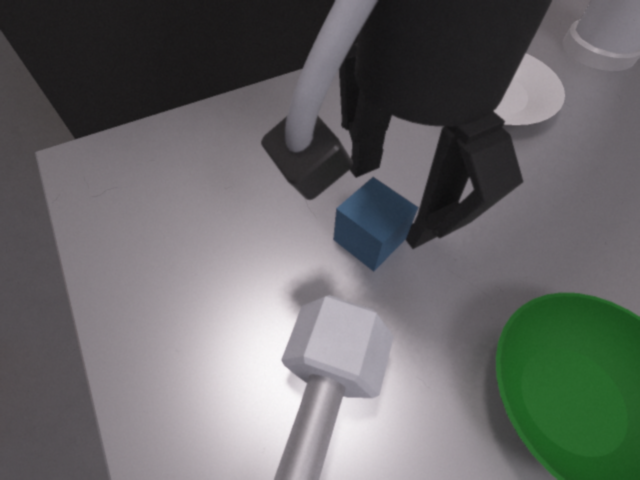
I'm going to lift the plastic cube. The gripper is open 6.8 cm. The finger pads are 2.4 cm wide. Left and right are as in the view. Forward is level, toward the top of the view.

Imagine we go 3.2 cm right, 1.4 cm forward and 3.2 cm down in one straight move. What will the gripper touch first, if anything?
Nothing
